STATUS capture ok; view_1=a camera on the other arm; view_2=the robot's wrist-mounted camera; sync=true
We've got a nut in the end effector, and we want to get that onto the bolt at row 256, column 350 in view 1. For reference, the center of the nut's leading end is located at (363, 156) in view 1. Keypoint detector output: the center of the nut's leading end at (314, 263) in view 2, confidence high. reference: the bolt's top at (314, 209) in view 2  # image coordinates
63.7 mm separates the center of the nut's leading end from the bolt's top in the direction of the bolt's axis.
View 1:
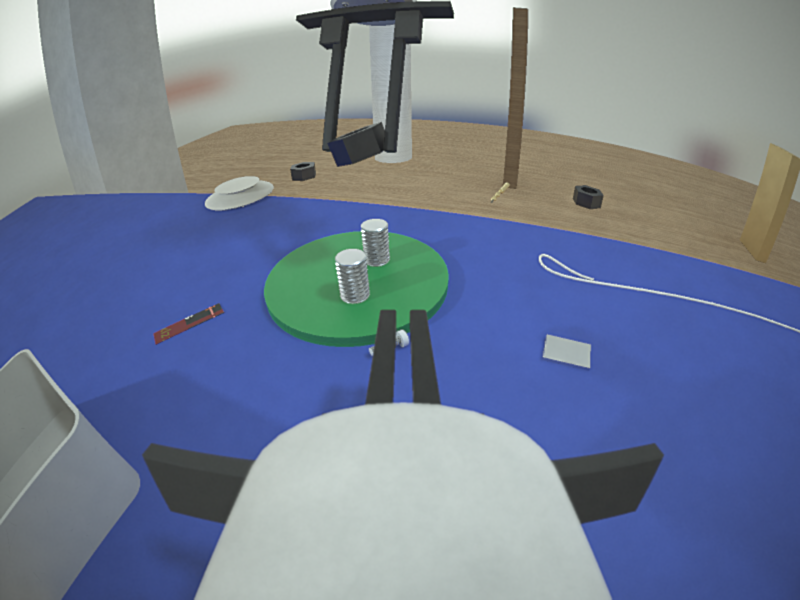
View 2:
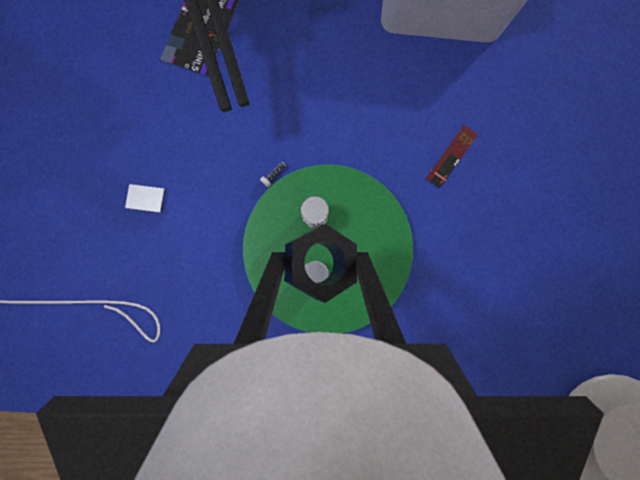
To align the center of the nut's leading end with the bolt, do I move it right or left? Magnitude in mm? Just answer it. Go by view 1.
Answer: 16.9 mm left
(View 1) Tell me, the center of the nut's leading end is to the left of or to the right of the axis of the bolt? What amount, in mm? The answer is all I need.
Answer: 16.9 mm right
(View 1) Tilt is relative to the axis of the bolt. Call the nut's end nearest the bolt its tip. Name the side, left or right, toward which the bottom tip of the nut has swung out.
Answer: right
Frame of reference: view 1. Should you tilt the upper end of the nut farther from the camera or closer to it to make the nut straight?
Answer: closer
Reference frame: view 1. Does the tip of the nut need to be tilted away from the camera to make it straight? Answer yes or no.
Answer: yes
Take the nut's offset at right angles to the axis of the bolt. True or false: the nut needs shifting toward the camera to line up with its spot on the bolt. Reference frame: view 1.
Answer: True
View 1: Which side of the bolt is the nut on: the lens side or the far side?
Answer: the far side
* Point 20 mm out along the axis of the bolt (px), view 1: (347, 232)
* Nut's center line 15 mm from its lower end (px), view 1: (356, 138)
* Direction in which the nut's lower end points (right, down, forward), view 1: [0.33, 0.80, 0.50]
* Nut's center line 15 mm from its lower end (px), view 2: (322, 263)
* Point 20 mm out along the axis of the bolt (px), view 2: (314, 205)
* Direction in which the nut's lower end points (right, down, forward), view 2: [-0.32, 0.07, 0.95]
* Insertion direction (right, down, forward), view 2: [0.00, 0.08, 1.00]
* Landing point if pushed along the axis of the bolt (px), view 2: (316, 263)
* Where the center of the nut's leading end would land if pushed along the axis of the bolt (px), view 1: (369, 229)
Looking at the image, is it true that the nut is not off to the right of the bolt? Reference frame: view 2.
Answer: No
